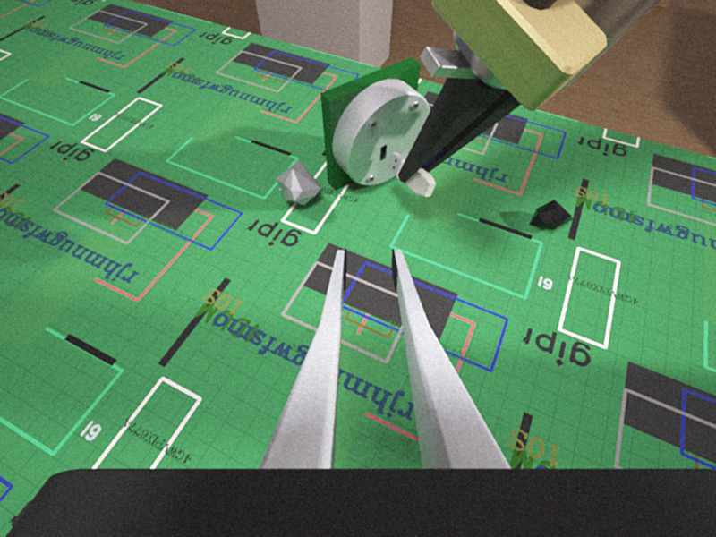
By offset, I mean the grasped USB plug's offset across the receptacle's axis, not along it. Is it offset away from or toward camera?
Toward
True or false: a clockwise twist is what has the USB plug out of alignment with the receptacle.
True
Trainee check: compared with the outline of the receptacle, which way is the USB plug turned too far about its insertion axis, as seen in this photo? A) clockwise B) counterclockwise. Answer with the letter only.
A
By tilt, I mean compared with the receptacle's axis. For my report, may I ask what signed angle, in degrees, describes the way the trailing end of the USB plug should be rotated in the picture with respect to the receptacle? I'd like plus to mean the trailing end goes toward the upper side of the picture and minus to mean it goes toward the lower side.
-4°
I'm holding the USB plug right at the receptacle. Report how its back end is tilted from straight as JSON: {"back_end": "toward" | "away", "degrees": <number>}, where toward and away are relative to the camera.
{"back_end": "toward", "degrees": 5}
